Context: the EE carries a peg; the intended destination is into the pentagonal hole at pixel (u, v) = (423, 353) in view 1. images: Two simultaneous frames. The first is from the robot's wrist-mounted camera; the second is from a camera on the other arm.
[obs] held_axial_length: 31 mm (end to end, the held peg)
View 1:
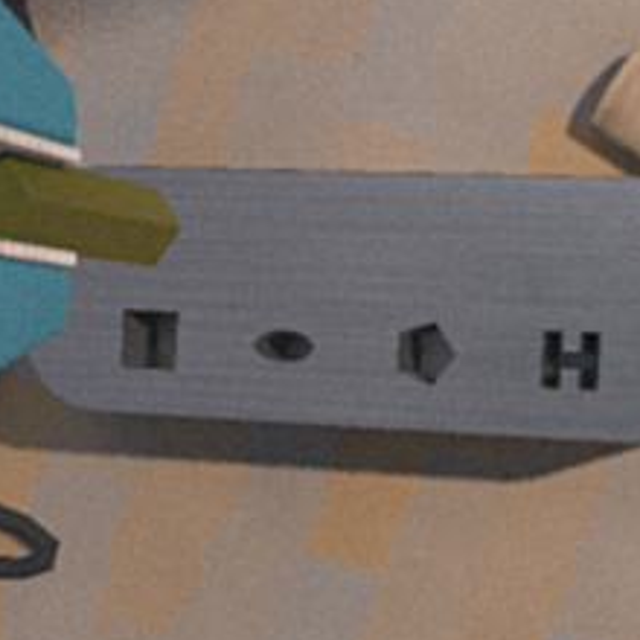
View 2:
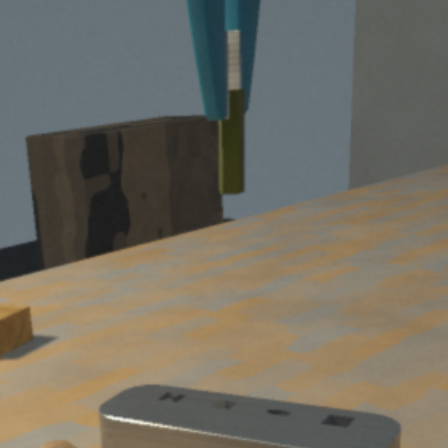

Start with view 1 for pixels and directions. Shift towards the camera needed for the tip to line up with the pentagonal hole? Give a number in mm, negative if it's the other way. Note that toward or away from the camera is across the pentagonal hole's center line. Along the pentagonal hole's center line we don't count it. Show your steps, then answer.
View 1: tip at (144, 227), pentagonal hole at (423, 353)
View 2: tip at (231, 193), pentagonal hole at (223, 404)
Let g be the gap along the axis, d the offset away from view 1's camera, and s the offset downward in view 1
s ≈ -10.0 mm
In view 1 it looks 29.7 mm out along the axis: 0.25 g + 0.97 d + 0.08 s = 29.7
In view 2 it looks 68.9 mm out along the axis: 0.93 g - 0.19 d + 0.31 s = 68.9
Solving: g = 79.6 mm, d = 10.9 mm
So: 10.9

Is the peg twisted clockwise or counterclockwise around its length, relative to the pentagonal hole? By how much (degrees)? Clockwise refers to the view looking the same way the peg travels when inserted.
0 degrees

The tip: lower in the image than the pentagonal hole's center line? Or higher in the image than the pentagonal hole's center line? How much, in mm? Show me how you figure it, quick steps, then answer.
Tip at (144, 227), pentagonal hole at (423, 353)
Gap along the axis ≈ 79.5 mm
Pushed straight in, it lands at (363, 276)
Its miss has a component of 66.5 px up in the image
Scale that way ≈ 6.66 px/mm
Offset = 66.5 / 6.66 = 10.0 mm
So: 10.0 mm higher

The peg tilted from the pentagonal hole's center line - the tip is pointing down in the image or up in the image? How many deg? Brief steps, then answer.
Tip at (144, 227)
20 mm back along its center line: (52, 209)
If it were straight, that would be at (53, 206)
The difference has a component of 3.4 px down in the image
At about 11.0 px/mm, that's 3.4 / 11.0 = 0.3 mm
Its tail end leans asin(0.3 / 20) = 1° that way, so its tip points up in the image
So: 1 degree up

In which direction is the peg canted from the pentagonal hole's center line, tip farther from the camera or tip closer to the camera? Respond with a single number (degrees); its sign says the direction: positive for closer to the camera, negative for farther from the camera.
0
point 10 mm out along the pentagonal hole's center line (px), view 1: (406, 352)
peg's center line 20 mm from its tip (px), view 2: (231, 128)
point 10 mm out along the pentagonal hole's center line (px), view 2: (222, 379)
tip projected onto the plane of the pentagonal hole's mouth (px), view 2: (235, 418)
